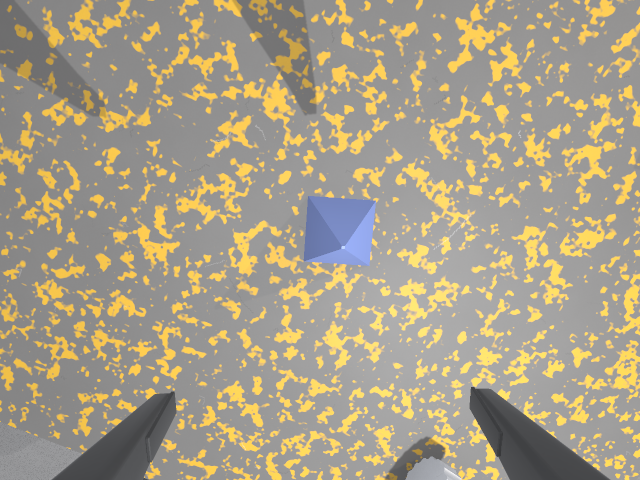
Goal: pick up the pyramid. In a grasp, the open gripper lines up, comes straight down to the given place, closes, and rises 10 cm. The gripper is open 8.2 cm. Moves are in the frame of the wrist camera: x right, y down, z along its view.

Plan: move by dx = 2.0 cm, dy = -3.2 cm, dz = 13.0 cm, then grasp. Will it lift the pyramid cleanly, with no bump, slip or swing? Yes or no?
No
